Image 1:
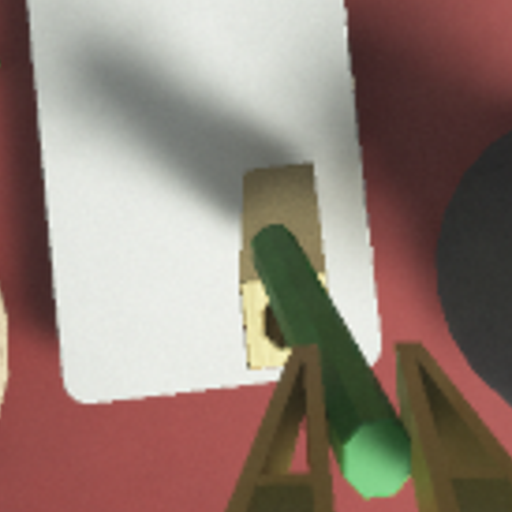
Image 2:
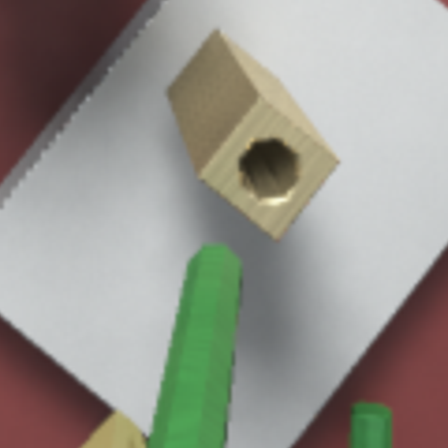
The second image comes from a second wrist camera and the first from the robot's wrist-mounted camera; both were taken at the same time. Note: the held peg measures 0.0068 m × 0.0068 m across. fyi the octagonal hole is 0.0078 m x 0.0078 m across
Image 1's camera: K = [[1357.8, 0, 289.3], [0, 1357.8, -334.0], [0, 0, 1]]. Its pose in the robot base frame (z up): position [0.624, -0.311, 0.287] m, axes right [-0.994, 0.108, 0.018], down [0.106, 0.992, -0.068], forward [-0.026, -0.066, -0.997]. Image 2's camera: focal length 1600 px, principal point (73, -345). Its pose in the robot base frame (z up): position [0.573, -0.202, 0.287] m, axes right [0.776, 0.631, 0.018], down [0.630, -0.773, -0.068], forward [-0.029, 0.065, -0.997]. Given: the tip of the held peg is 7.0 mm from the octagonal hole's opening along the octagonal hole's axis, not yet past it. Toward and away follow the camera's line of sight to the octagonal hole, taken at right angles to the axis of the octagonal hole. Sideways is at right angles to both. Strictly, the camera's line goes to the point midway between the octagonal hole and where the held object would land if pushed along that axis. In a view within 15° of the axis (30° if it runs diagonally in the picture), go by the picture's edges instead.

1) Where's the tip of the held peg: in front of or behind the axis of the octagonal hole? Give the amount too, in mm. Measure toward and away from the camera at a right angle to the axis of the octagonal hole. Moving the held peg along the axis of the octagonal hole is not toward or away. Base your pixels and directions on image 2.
7 mm behind
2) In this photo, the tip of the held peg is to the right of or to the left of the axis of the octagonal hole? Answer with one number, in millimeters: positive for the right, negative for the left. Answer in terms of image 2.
-12
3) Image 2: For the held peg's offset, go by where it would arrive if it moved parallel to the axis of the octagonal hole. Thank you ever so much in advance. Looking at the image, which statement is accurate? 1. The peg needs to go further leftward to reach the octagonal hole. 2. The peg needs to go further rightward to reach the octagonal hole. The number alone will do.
2
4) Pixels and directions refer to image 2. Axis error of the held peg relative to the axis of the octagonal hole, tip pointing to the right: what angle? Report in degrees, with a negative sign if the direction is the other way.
+7.4
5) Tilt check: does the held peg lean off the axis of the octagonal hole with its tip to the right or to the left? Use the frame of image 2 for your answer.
Right
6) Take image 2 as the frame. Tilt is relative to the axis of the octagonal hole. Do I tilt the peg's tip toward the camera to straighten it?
Yes.
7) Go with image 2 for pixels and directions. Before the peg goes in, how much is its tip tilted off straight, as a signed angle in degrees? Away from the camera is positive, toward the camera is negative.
+4.7°
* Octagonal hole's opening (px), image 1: (287, 321)
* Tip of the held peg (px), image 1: (273, 248)
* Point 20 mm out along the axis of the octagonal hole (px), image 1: (289, 380)
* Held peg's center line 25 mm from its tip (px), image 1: (298, 298)
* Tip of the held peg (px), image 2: (215, 271)
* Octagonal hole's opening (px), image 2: (269, 170)
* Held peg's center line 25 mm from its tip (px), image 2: (204, 336)
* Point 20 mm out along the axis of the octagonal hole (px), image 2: (293, 212)
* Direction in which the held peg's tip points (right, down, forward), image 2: [0.13, 0.09, 0.99]
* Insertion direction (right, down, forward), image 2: [-0.02, 0.07, 1.00]
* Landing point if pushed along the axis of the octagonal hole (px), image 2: (209, 254)
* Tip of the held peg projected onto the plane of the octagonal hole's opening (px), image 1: (273, 232)
